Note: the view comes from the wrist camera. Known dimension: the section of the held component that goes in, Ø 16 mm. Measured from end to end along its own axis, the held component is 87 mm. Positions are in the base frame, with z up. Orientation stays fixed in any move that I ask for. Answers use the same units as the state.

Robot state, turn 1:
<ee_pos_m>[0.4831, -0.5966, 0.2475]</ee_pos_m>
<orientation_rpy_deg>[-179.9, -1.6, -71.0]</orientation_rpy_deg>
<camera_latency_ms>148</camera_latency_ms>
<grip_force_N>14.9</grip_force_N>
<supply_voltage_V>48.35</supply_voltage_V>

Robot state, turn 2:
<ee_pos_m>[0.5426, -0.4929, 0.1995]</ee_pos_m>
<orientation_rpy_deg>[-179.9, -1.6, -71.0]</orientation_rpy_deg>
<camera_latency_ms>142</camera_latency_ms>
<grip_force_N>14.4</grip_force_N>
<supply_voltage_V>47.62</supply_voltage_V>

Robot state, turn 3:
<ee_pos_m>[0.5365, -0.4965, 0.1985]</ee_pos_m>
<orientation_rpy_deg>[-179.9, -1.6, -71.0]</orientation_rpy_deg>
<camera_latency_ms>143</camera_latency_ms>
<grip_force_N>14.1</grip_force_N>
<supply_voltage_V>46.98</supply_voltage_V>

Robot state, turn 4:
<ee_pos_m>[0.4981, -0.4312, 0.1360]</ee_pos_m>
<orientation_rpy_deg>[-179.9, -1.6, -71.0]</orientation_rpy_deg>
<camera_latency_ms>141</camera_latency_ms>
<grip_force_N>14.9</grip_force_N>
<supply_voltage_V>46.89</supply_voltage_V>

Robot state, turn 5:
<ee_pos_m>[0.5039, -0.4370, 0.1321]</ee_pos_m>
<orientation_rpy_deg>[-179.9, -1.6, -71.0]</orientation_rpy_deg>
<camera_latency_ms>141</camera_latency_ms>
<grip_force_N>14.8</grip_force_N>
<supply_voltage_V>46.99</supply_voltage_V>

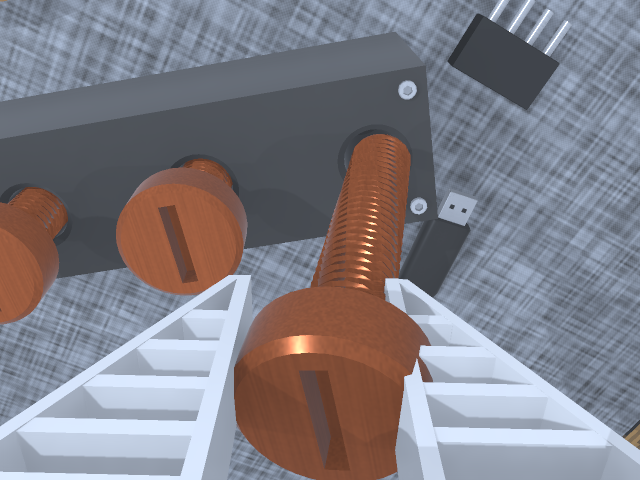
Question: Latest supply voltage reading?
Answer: 46.99 V
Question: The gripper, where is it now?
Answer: [0.5039, -0.4370, 0.1321]
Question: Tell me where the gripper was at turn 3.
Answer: [0.5365, -0.4965, 0.1985]
